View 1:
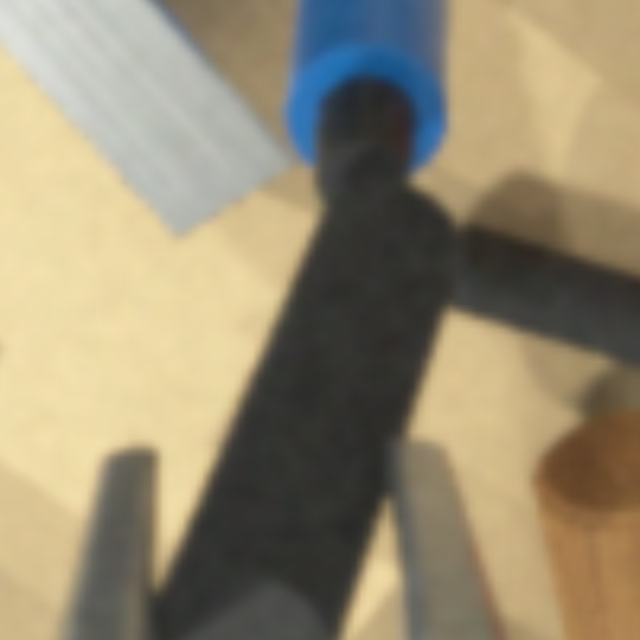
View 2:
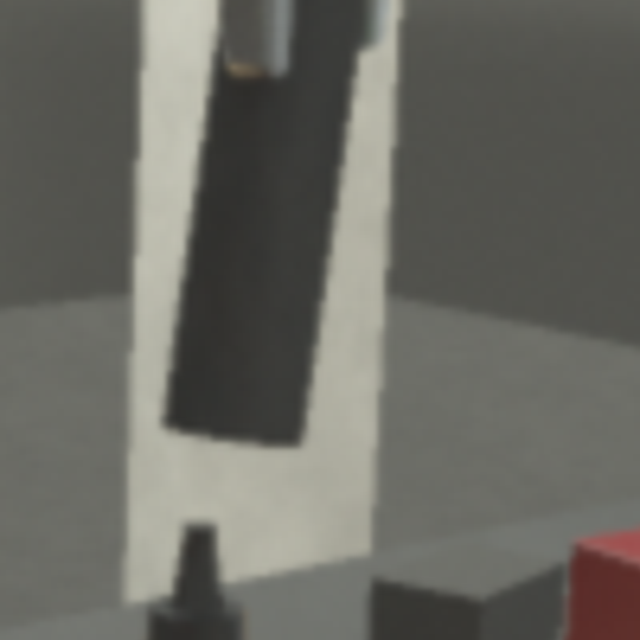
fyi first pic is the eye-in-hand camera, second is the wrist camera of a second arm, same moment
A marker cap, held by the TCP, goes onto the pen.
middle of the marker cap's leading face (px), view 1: [389, 243]
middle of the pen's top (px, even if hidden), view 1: [360, 228]
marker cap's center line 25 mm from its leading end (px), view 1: [326, 410]
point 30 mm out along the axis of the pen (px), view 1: [347, 434]
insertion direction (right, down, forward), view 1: [0.07, -0.54, 0.84]
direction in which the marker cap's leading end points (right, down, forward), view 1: [0.24, -0.51, 0.83]
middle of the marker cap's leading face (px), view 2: [231, 437]
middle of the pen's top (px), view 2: [199, 524]
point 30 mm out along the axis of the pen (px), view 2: [212, 194]
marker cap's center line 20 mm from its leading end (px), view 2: [263, 212]
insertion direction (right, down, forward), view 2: [-0.04, 0.95, 0.31]
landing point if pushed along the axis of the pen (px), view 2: [227, 537]
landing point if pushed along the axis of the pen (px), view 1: [391, 187]

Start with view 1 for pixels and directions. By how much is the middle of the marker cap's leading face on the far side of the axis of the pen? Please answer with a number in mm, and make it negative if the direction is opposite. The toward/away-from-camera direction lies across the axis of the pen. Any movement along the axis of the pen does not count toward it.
-4

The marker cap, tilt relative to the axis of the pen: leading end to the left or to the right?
right

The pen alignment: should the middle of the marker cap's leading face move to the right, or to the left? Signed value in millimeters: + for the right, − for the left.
-3

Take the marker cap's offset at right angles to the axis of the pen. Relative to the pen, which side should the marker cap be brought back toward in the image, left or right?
Left
